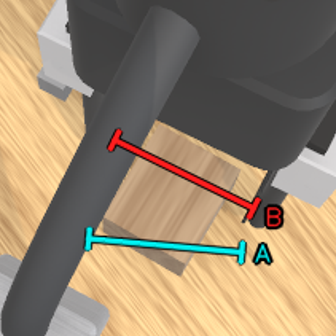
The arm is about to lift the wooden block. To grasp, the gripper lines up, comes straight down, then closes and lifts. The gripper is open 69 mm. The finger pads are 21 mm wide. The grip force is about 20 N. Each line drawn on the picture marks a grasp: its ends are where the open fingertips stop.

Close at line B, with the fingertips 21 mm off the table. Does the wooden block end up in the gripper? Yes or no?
Yes
